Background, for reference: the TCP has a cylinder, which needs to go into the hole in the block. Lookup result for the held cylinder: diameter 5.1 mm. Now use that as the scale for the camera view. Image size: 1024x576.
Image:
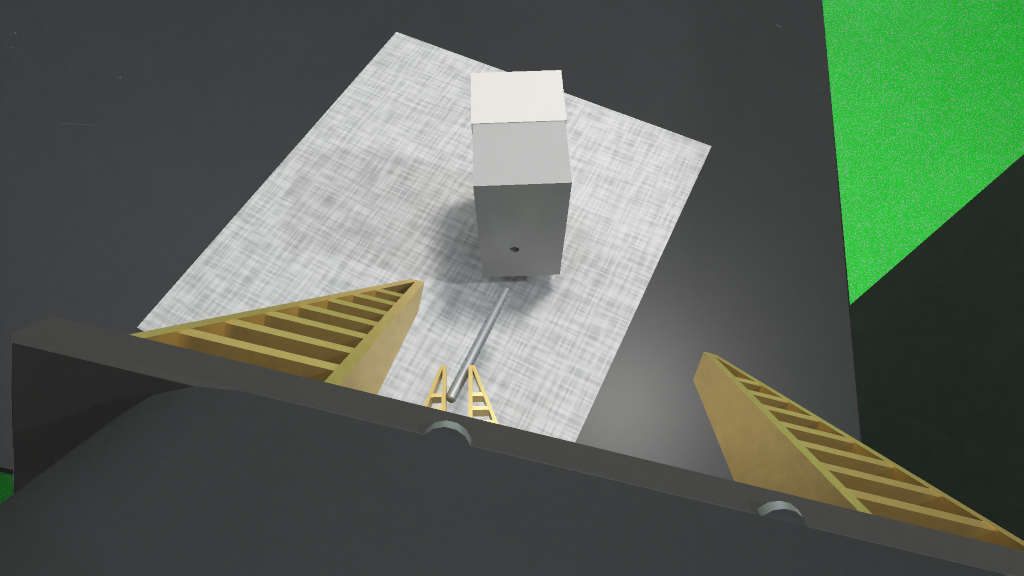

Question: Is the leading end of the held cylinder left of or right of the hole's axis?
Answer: left
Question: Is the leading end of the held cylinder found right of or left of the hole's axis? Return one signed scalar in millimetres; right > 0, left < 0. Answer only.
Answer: -4.8
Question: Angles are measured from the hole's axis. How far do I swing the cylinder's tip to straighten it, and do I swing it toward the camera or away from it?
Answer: 13.9°, toward the camera
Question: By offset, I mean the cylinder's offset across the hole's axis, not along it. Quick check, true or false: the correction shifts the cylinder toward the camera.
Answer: False
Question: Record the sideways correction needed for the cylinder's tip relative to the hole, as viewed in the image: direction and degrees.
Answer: Left, 23.0°
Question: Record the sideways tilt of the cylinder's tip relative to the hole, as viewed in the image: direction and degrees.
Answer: Right, 23.0°
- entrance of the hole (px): [514, 249]
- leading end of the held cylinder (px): [506, 289]
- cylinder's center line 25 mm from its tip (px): [488, 325]
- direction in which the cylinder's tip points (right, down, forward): [0.36, -0.71, 0.61]
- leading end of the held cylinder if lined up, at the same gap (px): [516, 290]
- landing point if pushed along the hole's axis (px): [505, 248]
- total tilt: 26.7 degrees
